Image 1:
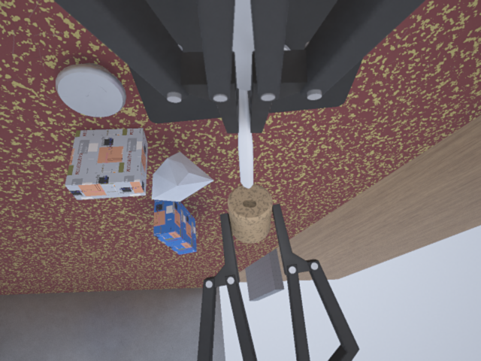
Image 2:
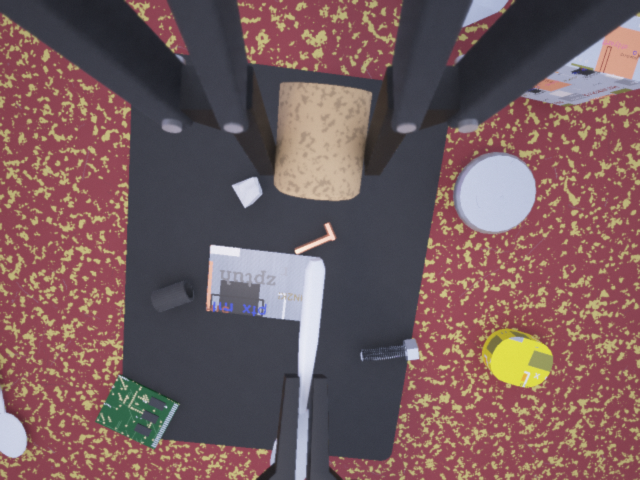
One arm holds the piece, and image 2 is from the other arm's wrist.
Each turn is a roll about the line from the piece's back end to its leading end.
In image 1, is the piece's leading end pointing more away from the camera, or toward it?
Away
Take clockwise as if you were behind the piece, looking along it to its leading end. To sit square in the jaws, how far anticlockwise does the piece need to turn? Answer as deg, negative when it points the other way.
27
